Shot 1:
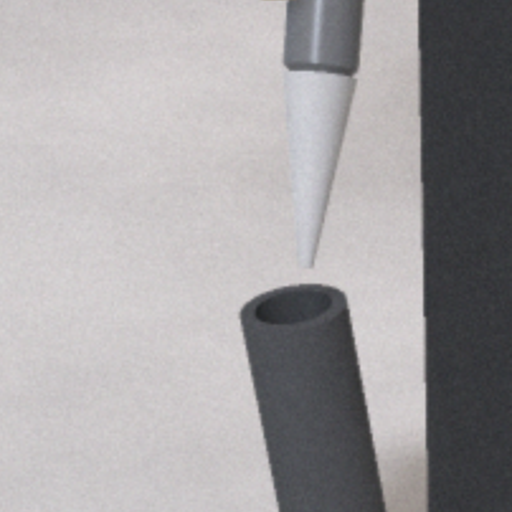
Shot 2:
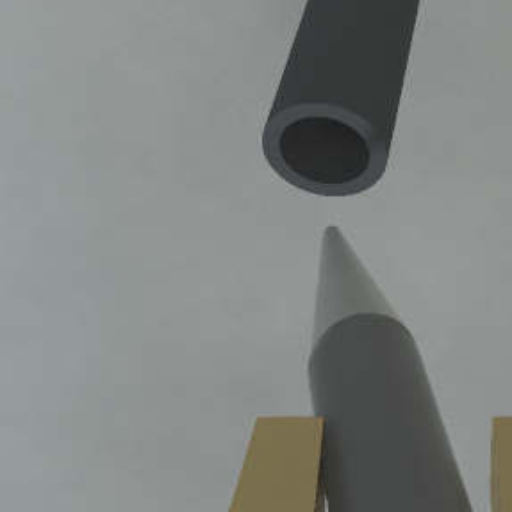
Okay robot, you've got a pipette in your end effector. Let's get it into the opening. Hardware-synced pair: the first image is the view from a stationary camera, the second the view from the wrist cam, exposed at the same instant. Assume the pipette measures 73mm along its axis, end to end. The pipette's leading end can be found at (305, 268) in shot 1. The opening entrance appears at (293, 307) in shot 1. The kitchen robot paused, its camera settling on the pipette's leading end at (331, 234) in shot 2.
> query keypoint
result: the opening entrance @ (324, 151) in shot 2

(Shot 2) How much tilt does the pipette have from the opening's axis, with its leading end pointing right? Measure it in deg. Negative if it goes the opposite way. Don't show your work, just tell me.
-12
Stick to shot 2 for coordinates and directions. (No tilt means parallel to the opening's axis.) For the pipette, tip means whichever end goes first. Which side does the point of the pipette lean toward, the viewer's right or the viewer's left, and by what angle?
The viewer's left, 12°
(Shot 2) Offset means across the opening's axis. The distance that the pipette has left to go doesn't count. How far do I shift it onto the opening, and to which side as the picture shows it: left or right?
2.7 mm to the left
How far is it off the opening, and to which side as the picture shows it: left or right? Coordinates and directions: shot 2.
2.7 mm to the right
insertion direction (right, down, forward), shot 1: [0.10, 0.84, 0.53]
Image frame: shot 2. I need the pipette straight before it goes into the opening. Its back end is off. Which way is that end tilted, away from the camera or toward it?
Toward the camera.
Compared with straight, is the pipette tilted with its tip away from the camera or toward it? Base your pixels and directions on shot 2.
It's tilted with its tip away from the camera.
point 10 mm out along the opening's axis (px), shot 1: (278, 230)
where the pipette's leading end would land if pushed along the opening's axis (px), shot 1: (314, 318)
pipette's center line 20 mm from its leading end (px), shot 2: (359, 348)
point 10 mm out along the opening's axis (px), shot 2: (303, 230)
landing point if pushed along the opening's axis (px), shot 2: (343, 183)
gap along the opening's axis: 6.6 mm
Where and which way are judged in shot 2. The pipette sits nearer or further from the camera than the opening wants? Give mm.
Further, 3.9 mm.
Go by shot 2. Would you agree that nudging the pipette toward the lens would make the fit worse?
No
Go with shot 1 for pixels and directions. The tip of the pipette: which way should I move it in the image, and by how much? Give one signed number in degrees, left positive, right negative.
-15°
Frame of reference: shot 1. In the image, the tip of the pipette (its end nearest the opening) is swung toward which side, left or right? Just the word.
left
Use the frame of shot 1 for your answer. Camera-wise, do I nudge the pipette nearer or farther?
farther
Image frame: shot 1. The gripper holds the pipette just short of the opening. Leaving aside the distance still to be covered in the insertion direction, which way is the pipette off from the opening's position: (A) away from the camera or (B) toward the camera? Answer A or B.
B
